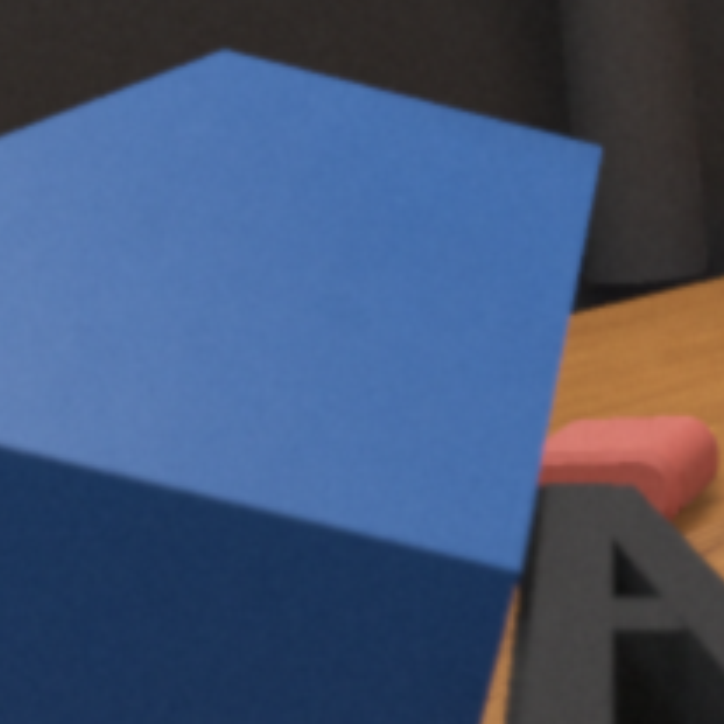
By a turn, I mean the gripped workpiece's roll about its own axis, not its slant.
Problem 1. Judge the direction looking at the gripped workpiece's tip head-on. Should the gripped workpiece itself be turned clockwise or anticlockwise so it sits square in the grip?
Clockwise

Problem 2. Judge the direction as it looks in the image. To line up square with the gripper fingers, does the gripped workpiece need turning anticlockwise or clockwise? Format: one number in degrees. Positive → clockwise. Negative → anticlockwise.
-14

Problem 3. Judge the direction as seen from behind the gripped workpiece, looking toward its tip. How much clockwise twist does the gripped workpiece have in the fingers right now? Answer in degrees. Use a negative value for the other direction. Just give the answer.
14

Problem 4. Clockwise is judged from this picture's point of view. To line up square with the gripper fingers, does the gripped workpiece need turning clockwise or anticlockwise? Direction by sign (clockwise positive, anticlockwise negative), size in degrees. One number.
-14
